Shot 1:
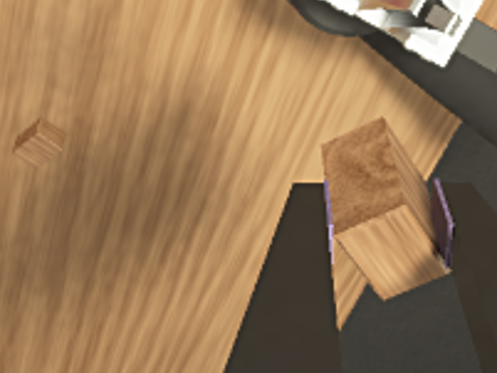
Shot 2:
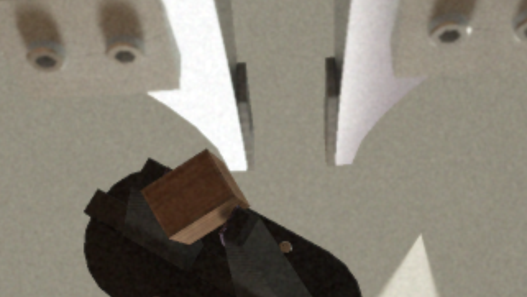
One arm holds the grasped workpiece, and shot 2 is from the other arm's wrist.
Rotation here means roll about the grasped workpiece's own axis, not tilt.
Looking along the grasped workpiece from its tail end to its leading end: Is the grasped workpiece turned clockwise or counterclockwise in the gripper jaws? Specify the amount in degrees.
30° counterclockwise
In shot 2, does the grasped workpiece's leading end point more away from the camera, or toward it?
toward
